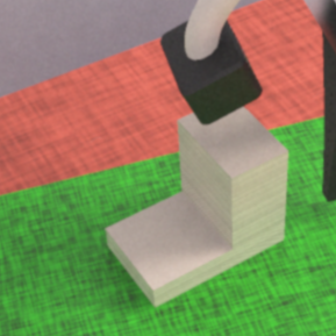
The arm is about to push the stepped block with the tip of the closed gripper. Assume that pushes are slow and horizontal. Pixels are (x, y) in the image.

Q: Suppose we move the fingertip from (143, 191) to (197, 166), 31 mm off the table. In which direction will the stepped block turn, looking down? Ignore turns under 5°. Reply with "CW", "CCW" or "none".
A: CW
